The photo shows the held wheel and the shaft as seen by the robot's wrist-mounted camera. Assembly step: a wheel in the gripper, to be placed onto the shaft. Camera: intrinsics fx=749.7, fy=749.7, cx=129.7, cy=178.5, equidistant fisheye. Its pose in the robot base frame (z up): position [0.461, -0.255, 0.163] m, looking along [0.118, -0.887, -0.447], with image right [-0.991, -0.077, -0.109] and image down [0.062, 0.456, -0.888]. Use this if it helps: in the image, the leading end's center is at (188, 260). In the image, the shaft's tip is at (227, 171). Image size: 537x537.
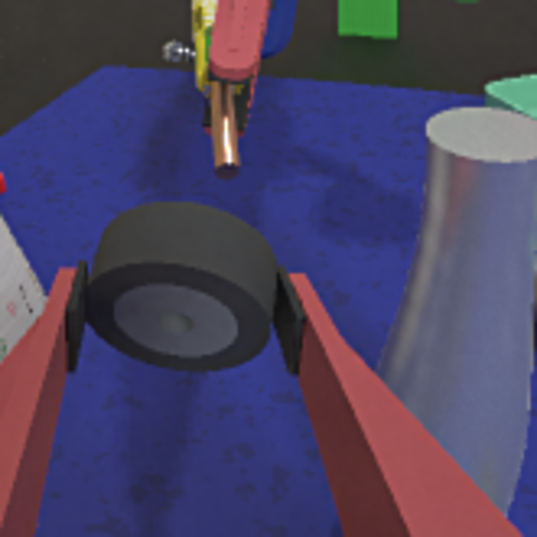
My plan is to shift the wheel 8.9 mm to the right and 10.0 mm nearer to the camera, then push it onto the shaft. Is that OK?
No. That move goes the wrong way. Tilt the wheel's back end 10° to the right, pivoting on its leading end. Move the wheel 8.9 mm to the right and 10.0 mm further from the camera. Then slide it straight on.
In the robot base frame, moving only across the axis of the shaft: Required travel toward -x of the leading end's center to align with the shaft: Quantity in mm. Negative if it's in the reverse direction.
8.7
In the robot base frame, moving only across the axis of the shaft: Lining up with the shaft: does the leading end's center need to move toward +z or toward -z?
-z
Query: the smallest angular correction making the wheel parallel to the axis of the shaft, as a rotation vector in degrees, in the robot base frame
[-2, 3, 9]
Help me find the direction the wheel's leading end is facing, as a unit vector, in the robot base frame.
[-0.17, -0.94, 0.30]
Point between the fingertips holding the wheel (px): (180, 291)
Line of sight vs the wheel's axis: 52°
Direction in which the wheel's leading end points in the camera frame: [0.21, -0.70, 0.68]
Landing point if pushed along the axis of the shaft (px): (185, 141)
